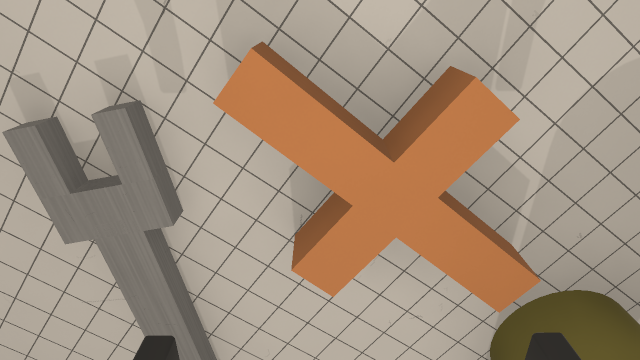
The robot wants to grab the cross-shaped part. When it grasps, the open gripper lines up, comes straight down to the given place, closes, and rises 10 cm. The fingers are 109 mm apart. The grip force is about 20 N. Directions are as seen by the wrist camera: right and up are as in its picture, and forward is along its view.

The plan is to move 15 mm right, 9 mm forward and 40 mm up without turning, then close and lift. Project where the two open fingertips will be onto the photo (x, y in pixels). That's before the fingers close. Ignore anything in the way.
(233, 222) and (556, 219)

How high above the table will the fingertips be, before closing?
33 mm

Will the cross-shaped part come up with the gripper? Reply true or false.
false
